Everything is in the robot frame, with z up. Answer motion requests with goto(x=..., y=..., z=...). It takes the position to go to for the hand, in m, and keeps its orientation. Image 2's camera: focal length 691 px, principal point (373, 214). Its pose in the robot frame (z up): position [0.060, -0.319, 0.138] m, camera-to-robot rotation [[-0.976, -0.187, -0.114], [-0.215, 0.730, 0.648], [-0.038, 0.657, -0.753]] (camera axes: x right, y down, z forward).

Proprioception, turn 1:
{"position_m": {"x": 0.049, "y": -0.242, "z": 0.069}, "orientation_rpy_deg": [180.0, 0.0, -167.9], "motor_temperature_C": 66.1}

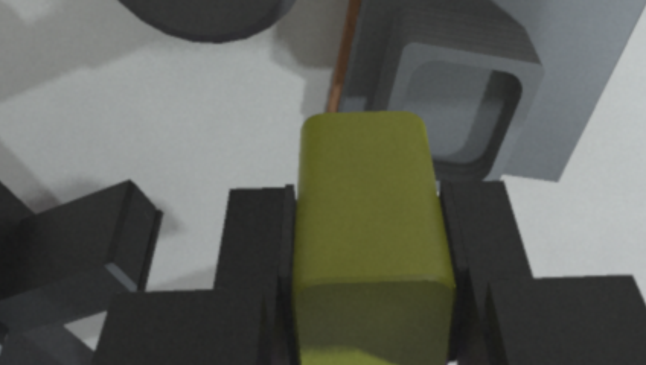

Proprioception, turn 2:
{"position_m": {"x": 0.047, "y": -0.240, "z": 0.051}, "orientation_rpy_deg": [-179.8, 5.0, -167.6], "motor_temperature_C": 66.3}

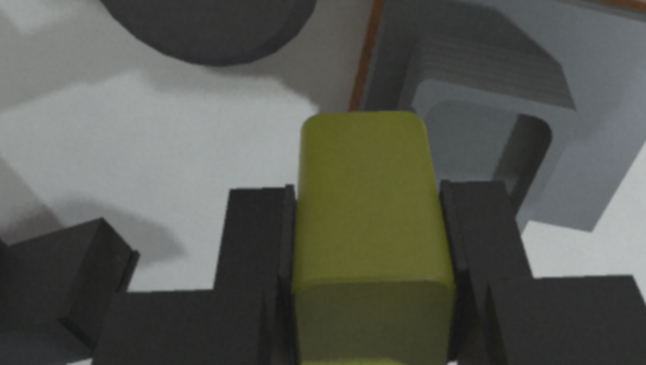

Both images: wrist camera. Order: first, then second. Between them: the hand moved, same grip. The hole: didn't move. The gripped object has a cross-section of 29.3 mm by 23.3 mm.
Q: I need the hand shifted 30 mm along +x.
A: goto(x=0.077, y=-0.240, z=0.051)
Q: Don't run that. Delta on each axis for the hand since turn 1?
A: {"x": -0.002, "y": 0.002, "z": -0.018}
